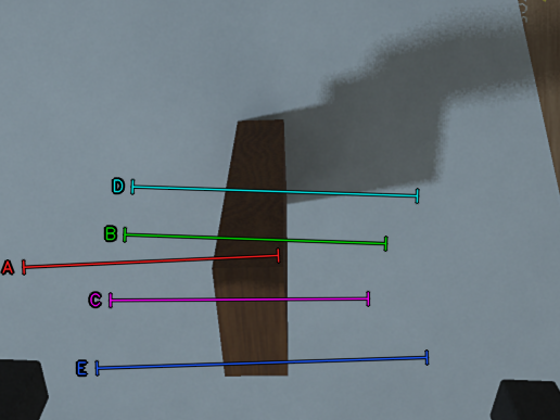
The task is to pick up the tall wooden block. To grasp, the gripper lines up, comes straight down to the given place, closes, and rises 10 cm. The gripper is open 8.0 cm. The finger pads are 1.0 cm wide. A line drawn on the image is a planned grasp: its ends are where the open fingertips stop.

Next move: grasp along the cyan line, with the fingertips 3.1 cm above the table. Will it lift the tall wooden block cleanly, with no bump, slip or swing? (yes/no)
yes
